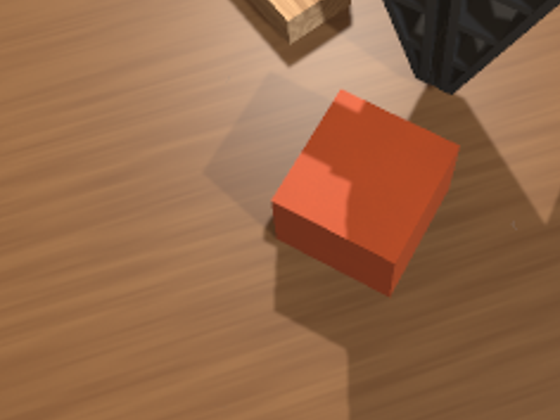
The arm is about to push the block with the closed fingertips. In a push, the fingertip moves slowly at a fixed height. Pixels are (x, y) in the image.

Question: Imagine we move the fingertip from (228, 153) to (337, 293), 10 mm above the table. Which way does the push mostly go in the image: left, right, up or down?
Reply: down

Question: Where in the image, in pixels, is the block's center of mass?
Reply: (365, 194)

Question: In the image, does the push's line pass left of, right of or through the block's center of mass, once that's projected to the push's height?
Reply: Left of it

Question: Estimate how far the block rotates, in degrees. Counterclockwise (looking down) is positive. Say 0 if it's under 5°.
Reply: 54
